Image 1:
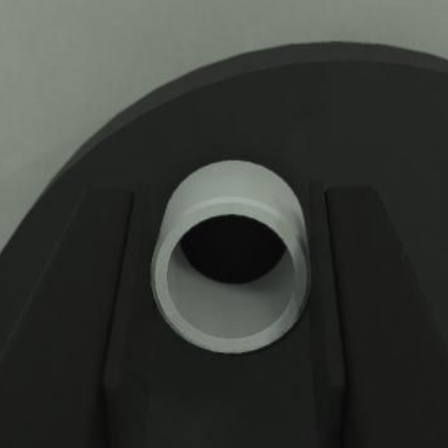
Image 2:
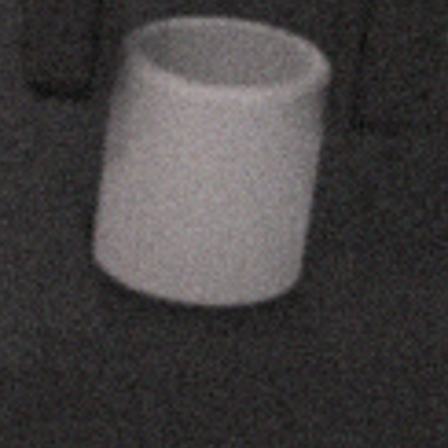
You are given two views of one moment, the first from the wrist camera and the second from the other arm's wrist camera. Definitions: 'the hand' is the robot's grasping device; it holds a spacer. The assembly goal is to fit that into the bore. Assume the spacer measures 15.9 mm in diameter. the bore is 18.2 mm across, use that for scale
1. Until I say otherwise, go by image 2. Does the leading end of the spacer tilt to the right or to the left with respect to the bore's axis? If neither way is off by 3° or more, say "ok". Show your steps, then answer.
Leading end at (196, 257)
10 mm back along its center line: (212, 140)
If it were straight, that would be at (212, 140)
The difference has a component of 0.0 px to the left
At about 13.31 px/mm, that's 0.0 / 13.31 = 0.0 mm
Its back end leans asin(0.0 / 10) = 0° that way
Final answer: ok
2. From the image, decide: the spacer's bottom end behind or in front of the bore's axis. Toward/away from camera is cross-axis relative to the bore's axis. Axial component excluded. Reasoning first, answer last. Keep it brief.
Image 2: leading end at (196, 257), bore at (195, 240)
Image 1: leading end at (233, 230), bore at (235, 279)
Let g be the gap along the axis, d the offset away from image 2's camera, and s the offset to the right in image 2
s ≈ 0.2 mm
In image 2 it looks -1.3 mm out along the axis: 0.91 g + 0.42 d = -1.3
In image 1 it looks -5.4 mm out along the axis: 0.31 g + 0.95 d + 0.04 s = -5.4
Solving: g = 1.4 mm, d = -6.2 mm
Final answer: in front
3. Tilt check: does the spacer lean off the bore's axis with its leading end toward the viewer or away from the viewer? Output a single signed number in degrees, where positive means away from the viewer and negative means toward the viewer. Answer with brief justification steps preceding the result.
If it were straight, the spacer would be seen about 65° from end-on
It's seen about 65° from end-on
Its back end leans 65 - 65 = 0°
Final answer: 0
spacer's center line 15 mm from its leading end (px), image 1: (231, 270)
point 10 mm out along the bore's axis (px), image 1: (234, 308)
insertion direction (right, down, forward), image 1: [0.00, -0.12, 0.99]
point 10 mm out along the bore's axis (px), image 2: (211, 126)
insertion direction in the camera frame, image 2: [-0.03, 0.87, 0.49]
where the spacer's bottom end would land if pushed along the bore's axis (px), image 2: (193, 274)
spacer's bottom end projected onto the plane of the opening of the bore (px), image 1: (234, 226)
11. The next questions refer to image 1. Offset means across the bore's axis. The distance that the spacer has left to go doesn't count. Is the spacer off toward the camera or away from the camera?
toward the camera
